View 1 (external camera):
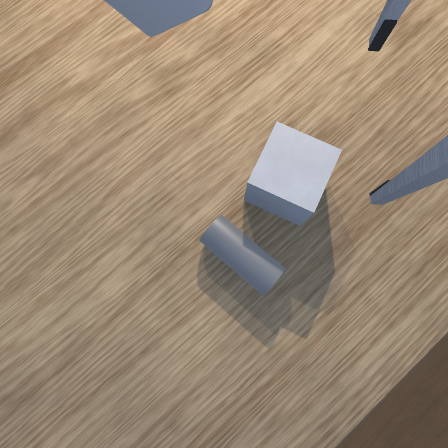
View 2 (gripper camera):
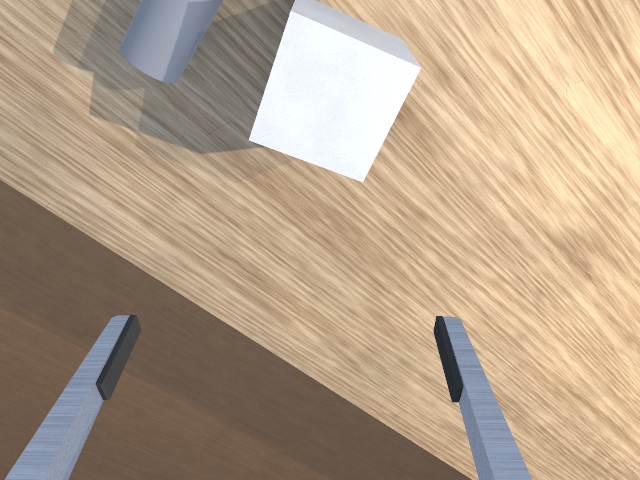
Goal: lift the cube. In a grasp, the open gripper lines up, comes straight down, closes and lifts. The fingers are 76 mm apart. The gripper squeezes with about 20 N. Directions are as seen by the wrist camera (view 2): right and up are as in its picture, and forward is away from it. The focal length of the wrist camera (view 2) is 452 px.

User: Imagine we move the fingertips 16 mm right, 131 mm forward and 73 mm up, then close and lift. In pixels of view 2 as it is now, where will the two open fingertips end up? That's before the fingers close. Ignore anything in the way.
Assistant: (263, 145) and (402, 145)

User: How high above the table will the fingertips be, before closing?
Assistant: 13 mm

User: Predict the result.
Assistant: It slips out as the fingers close.
